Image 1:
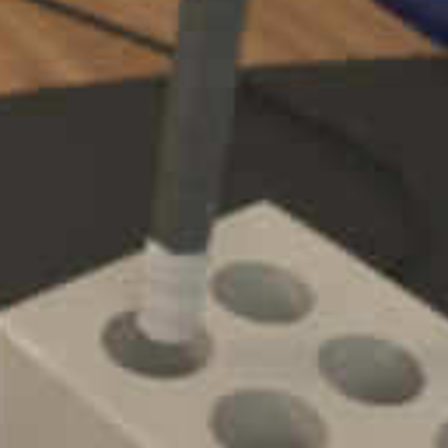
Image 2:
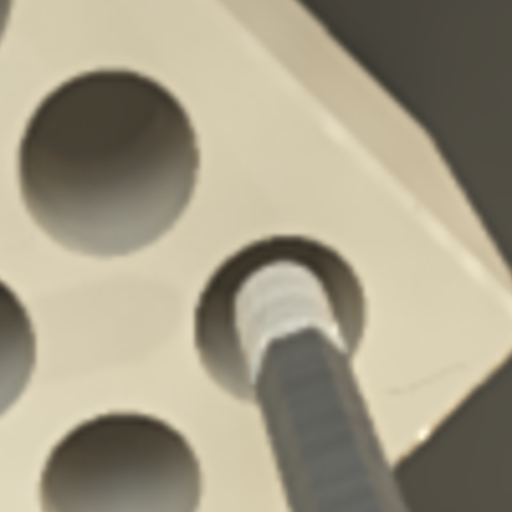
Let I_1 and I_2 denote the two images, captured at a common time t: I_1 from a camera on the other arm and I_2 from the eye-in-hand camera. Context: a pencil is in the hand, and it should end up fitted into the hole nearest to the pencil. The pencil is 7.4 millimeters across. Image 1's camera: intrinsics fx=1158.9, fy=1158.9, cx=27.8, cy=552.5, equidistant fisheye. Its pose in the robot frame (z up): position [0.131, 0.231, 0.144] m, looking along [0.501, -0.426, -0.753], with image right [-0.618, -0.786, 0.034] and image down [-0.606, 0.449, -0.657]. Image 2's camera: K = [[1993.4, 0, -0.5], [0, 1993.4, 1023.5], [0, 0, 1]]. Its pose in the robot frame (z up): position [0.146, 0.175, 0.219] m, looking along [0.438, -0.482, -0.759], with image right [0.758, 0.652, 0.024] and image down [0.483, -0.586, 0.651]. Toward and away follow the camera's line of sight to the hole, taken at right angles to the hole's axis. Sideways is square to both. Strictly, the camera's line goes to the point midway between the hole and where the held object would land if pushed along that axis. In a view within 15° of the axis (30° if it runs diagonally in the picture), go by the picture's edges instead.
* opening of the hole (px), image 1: (158, 341)
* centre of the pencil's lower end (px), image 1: (167, 330)
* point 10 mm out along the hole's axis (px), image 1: (166, 278)
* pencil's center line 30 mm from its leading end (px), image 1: (198, 114)
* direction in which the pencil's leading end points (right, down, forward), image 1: [-0.04, 0.66, 0.75]
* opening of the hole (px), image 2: (279, 323)
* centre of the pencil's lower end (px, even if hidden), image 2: (278, 304)
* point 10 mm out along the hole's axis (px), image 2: (295, 370)
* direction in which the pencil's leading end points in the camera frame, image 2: [-0.02, -0.65, 0.76]
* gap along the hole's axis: 4.6 mm
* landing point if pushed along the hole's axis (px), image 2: (271, 283)
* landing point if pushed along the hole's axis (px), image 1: (163, 359)
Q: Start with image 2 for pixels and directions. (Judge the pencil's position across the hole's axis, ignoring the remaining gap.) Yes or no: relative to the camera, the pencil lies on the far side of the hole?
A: No
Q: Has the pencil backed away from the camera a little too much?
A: No
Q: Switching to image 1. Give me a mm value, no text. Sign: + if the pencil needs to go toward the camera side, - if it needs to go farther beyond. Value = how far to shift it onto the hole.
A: -3.3
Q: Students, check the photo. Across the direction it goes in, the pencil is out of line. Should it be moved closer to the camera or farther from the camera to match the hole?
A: Farther
